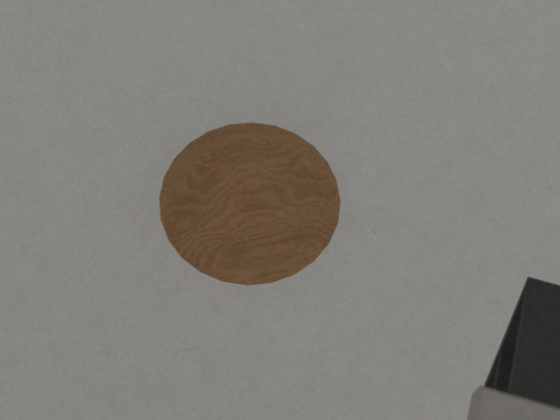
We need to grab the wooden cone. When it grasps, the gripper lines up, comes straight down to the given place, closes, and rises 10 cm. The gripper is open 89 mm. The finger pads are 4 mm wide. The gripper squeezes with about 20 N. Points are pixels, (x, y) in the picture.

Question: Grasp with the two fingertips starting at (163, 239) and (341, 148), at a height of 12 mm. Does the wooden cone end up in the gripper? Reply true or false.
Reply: false
